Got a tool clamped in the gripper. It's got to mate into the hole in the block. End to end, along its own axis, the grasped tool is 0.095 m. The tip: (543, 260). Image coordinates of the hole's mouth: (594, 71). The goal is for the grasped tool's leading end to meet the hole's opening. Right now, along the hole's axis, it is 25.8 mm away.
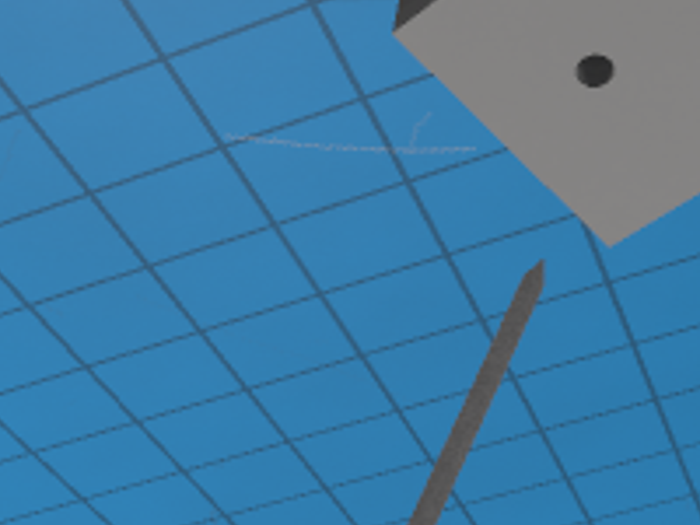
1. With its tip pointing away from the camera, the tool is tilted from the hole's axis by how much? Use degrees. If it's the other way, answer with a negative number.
3

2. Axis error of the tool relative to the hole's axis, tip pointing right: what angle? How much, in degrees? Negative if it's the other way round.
12

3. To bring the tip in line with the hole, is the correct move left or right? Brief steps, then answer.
Tip at (543, 260), hole at (594, 71)
Gap along the axis ≈ 25.8 mm
Pushed straight in, it lands at (564, 68)
Its miss has a component of 30.4 px left
Scale that way ≈ 11.56 px/mm
Offset = 30.4 / 11.56 = 2.6 mm
Answer: right

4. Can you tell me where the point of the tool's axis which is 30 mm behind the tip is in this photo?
(428, 509)

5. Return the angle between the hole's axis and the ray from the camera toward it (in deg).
35°
